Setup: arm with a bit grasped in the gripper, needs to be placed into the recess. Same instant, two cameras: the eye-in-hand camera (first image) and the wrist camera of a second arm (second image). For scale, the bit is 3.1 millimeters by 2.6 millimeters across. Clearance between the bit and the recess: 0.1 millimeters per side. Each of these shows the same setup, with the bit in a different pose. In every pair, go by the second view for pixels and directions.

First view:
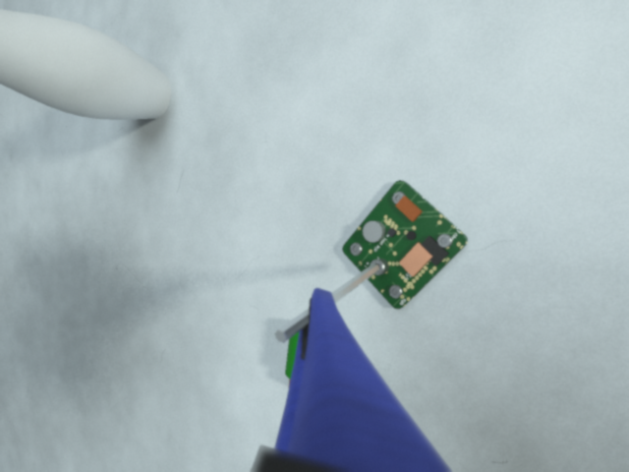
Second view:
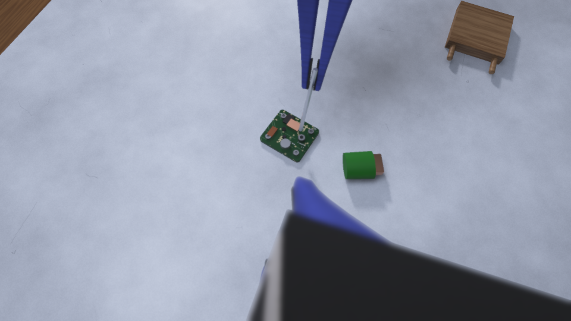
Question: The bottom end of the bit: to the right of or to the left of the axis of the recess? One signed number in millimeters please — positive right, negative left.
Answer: -1
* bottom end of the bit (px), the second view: (300, 129)
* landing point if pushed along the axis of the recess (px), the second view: (299, 134)
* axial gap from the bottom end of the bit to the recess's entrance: 7 mm

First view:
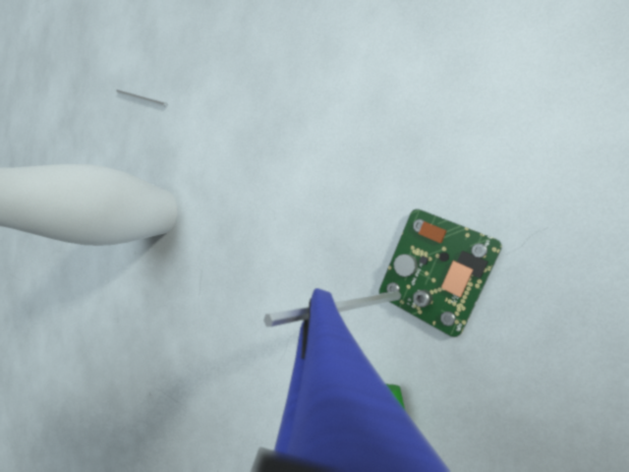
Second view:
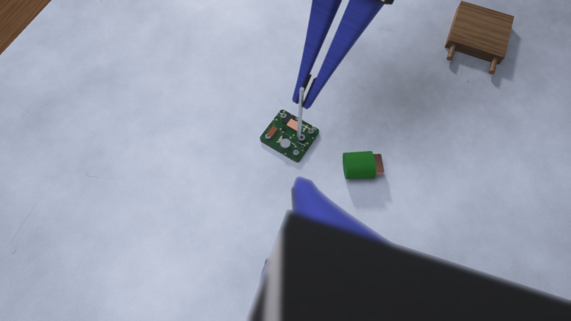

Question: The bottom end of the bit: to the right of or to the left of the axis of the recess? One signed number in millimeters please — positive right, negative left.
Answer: -2
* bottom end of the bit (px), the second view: (298, 135)
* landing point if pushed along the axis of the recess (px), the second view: (298, 141)
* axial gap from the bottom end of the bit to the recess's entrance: 10 mm

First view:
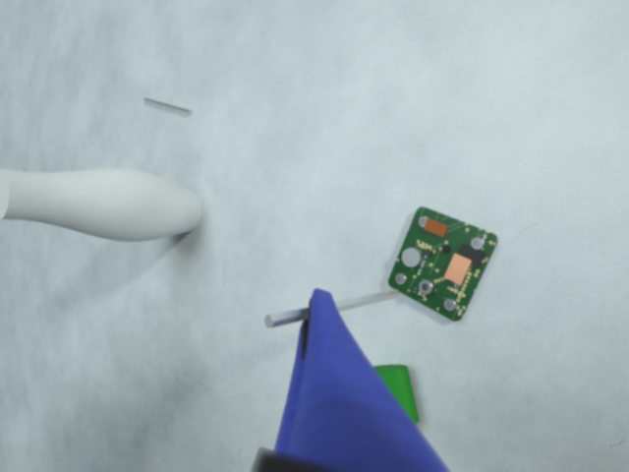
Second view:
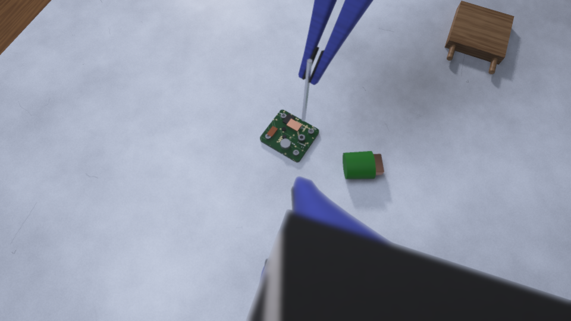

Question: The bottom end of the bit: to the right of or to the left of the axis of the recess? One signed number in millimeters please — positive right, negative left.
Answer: 0
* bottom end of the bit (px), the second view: (303, 119)
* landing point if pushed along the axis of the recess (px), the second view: (301, 137)
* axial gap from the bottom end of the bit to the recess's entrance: 27 mm
